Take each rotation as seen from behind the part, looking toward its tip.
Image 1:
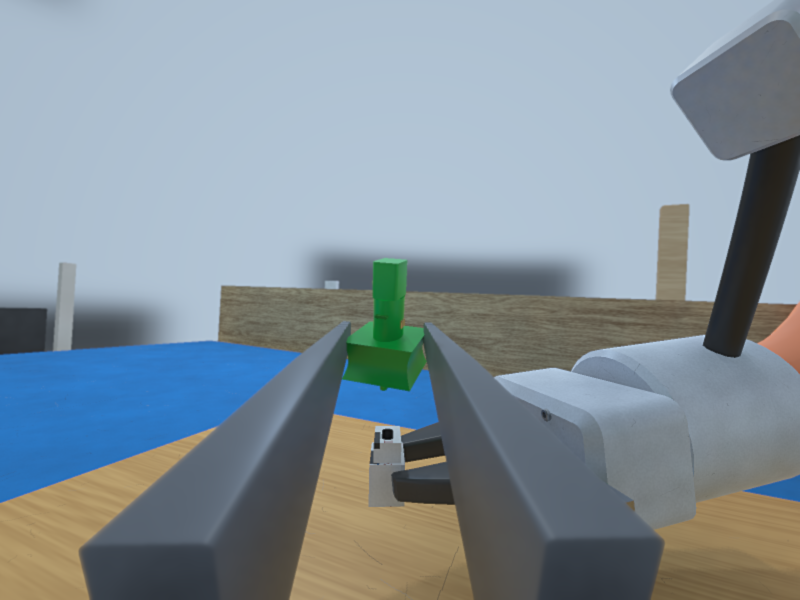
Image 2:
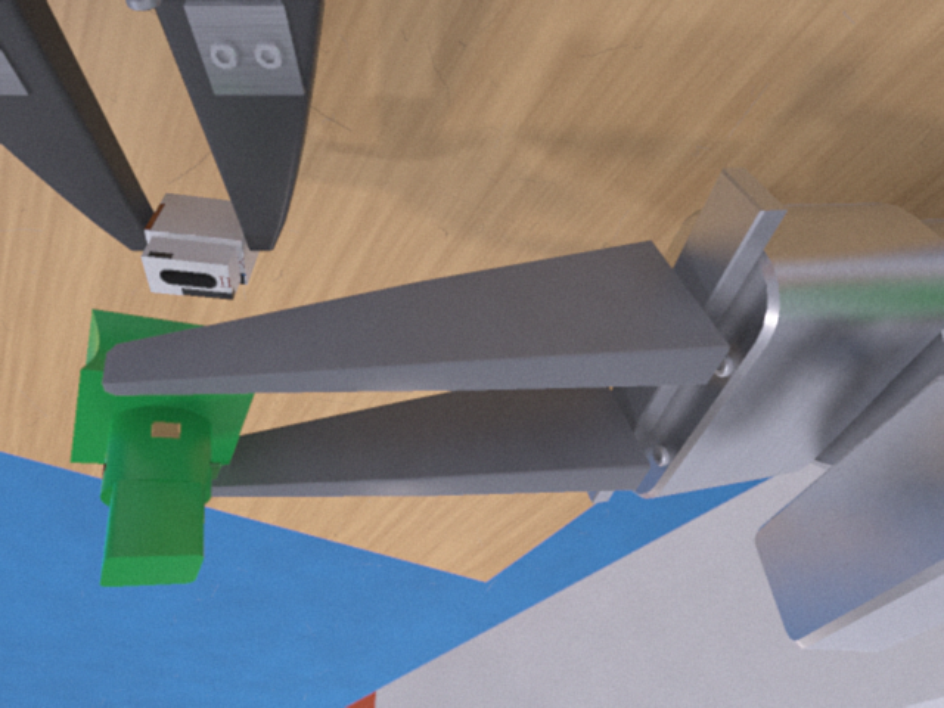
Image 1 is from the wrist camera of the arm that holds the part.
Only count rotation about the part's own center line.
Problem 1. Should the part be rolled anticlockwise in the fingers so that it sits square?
yes
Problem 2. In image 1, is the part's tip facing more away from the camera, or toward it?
away
